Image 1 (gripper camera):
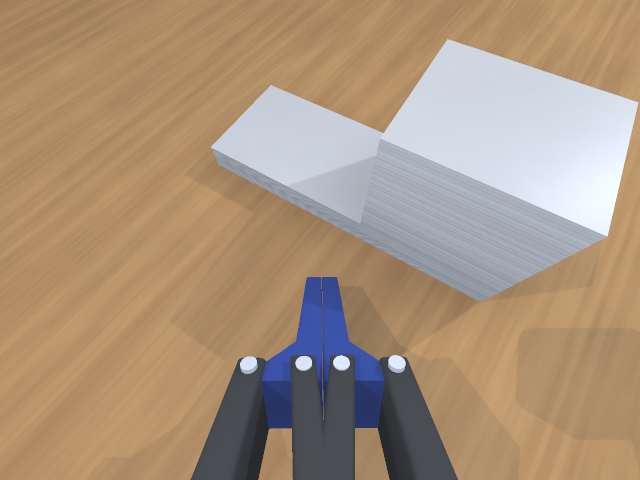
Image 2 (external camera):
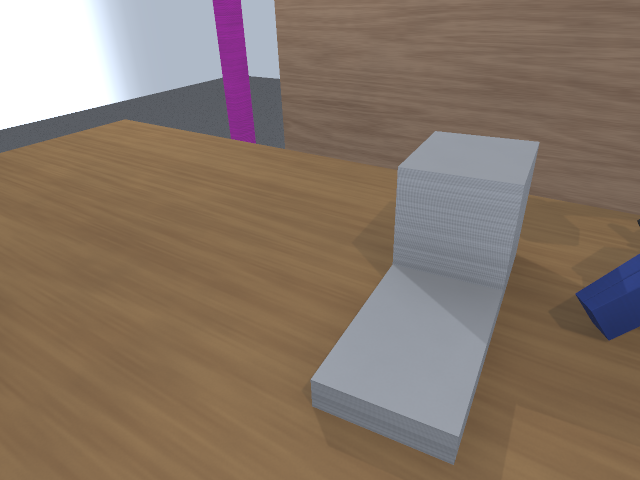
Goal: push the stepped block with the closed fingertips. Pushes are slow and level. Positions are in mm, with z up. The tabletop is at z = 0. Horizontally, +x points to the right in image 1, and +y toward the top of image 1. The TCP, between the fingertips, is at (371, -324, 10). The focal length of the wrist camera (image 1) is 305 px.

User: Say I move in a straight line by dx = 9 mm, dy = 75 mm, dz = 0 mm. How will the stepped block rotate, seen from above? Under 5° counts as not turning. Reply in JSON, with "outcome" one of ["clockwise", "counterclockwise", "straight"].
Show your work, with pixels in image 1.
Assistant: The push goes from (322, 298) to (339, 156).
In image 1, it goes mostly up.
The center of mass is at (421, 176). Projected to the push's height, it's at (411, 198).
The push's line passes left of the center of mass.
Pushing up, left of the center of mass, turns it clockwise.
Answer: {"outcome": "clockwise"}
